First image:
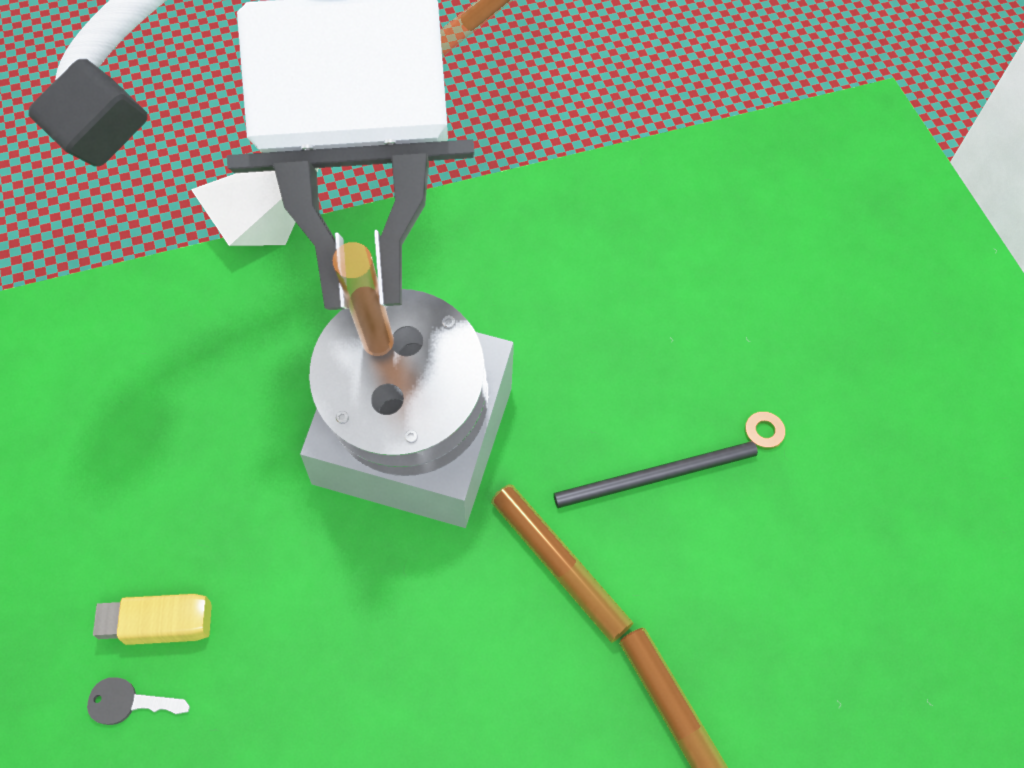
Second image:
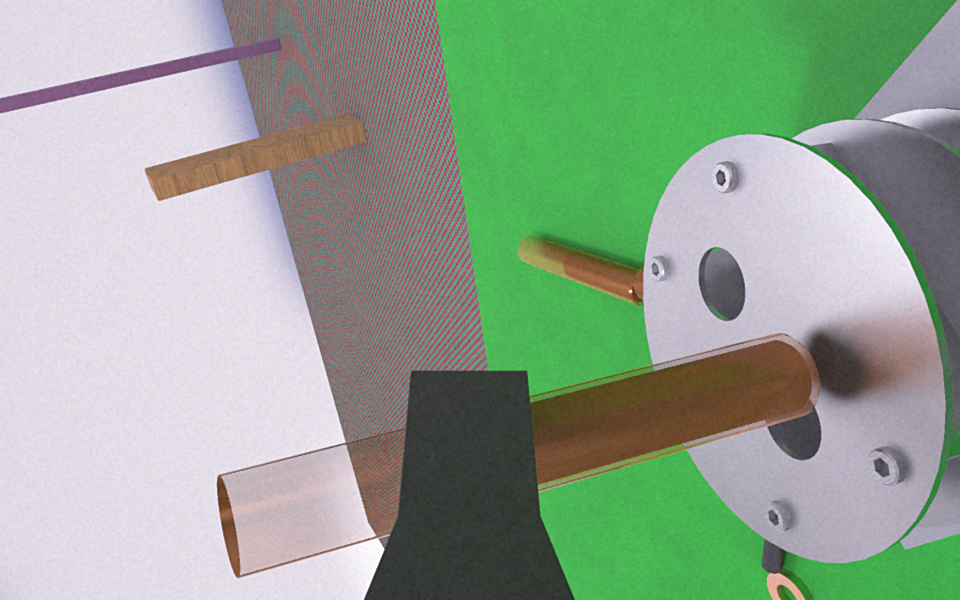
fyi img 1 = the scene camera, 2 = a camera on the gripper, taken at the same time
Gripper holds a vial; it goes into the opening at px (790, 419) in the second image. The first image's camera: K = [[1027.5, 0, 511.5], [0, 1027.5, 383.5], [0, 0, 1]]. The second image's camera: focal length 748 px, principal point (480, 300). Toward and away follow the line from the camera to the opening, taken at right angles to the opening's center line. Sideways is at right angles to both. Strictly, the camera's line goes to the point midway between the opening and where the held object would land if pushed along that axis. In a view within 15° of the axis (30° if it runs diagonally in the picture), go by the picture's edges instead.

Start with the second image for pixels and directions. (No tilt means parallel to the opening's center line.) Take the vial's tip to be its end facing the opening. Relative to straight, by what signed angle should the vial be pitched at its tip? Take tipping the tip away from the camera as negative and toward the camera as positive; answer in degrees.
-3°
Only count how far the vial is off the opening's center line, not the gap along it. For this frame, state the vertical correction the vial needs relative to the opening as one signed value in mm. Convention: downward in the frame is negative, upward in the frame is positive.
-8 mm
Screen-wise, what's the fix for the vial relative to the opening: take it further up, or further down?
Take it further down on the screen.
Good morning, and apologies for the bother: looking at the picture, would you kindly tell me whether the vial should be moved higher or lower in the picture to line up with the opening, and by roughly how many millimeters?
Lower, by 8 mm
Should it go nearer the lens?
No
